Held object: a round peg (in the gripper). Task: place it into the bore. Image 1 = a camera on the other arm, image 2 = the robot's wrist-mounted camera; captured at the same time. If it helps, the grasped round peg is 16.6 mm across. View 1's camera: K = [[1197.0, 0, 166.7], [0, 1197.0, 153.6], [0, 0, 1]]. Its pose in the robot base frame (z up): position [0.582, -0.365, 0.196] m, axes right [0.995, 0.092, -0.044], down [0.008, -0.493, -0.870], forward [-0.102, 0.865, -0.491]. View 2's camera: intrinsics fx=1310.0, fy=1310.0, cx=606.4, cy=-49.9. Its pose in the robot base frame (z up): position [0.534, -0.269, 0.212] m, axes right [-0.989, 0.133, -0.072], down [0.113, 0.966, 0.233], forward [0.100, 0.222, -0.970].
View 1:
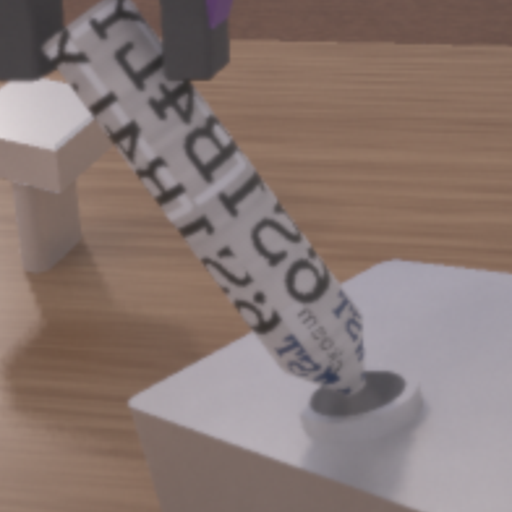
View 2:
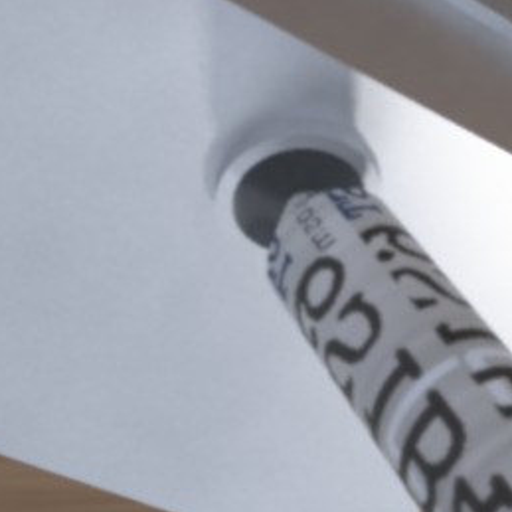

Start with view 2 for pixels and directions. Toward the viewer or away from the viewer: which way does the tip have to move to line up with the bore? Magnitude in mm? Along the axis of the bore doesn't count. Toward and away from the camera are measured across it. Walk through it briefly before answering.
View 2: tip at (300, 206), bore at (299, 202)
View 1: tip at (355, 388), bore at (356, 392)
Let g be the gap along the axis, d the offset away from view 2's camera, and s the offset to the right in view 2
s ≈ 0.0 mm
In view 2 it looks 0.5 mm out along the axis: 0.61 g + 0.79 d = 0.5
In view 1 it looks 0.8 mm out along the axis: 0.91 g + 0.39 d + 0.12 s = 0.8
Solving: g = 0.9 mm, d = -0.1 mm
Final answer: Away, 0.1 mm

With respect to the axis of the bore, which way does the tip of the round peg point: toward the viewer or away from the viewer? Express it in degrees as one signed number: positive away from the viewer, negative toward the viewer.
3

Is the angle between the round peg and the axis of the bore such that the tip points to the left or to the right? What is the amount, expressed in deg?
Left, 21°
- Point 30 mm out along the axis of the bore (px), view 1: (313, 229)
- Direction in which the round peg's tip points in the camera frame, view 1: [0.59, 0.80, 0.08]
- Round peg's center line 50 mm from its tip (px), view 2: (495, 464)
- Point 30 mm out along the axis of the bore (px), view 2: (305, 372)
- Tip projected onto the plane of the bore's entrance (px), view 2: (299, 202)
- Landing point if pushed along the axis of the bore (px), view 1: (357, 392)
